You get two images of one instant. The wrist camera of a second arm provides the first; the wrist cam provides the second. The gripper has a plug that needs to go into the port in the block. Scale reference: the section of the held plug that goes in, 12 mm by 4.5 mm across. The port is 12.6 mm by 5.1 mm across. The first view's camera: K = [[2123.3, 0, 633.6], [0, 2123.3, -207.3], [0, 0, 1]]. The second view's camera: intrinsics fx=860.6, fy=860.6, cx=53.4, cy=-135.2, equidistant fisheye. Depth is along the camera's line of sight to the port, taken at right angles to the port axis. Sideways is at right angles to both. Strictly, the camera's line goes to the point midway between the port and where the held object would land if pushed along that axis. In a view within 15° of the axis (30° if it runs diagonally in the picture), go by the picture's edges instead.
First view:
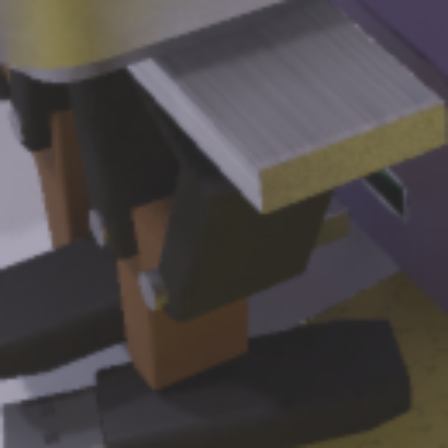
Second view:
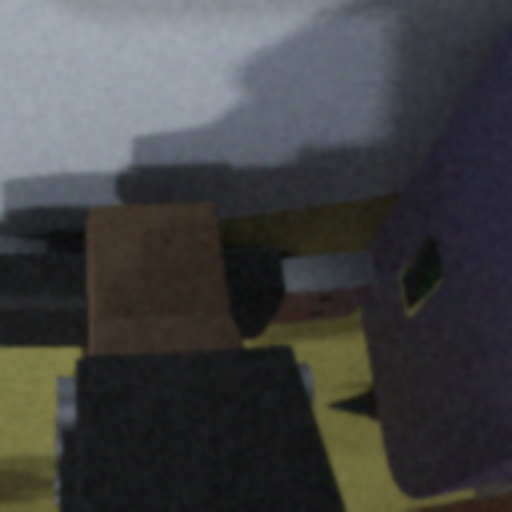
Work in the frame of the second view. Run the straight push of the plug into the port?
Yes. It's lined up and straight, so slide it straight in.
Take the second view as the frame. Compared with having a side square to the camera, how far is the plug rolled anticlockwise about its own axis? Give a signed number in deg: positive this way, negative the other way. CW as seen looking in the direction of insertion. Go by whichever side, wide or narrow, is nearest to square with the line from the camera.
20
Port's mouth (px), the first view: [382, 182]
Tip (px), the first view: [329, 201]
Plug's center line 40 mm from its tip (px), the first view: [54, 308]
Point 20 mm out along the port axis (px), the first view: [253, 231]
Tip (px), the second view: [361, 284]
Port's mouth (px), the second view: [421, 276]
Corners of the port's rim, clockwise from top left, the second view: [434, 237], [443, 274], [408, 312], [401, 277]
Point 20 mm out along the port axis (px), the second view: [270, 294]
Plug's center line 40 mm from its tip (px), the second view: [35, 302]
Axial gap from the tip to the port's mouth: 8 mm
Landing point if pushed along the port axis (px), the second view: [421, 276]
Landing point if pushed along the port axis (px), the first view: [382, 181]
